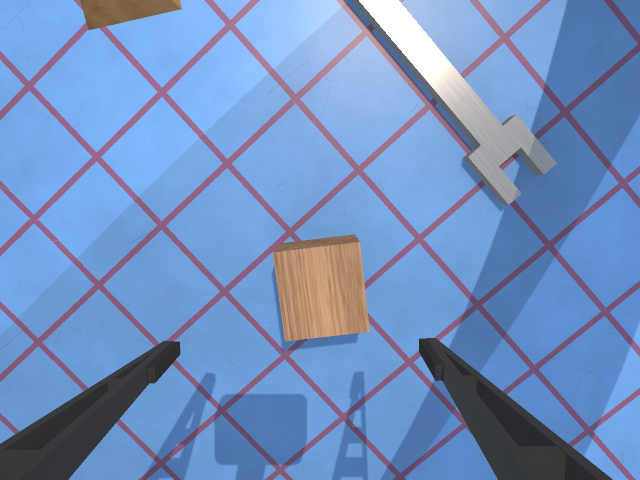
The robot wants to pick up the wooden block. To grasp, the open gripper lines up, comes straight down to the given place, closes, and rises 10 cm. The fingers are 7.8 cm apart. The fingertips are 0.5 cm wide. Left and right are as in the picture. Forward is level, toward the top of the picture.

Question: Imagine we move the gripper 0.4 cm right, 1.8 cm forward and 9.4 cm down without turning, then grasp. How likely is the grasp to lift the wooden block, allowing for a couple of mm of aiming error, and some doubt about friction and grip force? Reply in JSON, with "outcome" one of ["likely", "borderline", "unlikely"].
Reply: {"outcome": "likely"}
